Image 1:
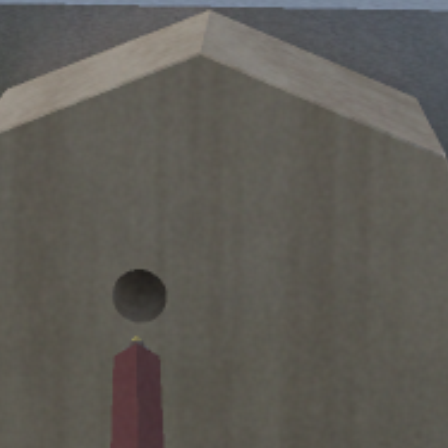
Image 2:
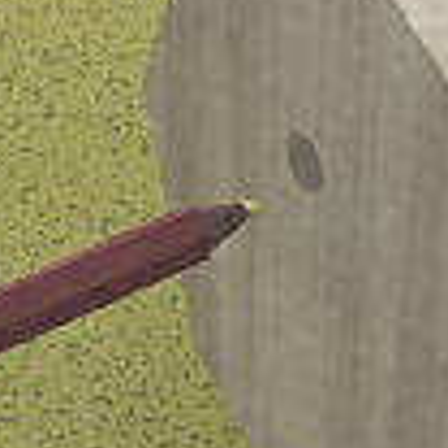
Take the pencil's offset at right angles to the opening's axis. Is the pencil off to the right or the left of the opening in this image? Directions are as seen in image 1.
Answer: The right

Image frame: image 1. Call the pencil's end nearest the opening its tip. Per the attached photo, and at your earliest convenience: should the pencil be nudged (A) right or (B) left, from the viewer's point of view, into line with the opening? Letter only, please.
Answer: B

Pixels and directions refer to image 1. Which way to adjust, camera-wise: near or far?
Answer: Near.

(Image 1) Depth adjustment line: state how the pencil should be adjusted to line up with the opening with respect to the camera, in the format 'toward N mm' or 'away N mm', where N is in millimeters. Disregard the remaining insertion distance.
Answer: toward 3.8 mm

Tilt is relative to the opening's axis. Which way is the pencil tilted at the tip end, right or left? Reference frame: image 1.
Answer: Left

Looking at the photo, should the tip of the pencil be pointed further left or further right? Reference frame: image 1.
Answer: It should be pointed further right.

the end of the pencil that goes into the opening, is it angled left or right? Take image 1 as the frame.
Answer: left
